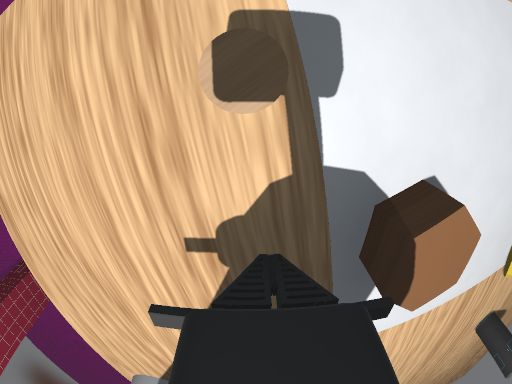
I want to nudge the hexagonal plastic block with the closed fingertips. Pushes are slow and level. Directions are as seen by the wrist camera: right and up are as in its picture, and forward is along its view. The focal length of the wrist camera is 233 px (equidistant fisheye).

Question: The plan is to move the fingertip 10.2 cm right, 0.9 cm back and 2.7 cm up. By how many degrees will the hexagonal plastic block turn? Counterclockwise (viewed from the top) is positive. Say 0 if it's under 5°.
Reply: -34

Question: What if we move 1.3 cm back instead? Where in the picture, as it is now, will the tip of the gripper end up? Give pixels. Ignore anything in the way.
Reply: (270, 265)

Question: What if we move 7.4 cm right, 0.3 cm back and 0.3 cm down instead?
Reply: (382, 257)

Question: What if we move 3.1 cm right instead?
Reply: (320, 256)

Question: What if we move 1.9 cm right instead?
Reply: (301, 257)

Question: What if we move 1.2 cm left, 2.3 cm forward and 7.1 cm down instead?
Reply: (251, 334)
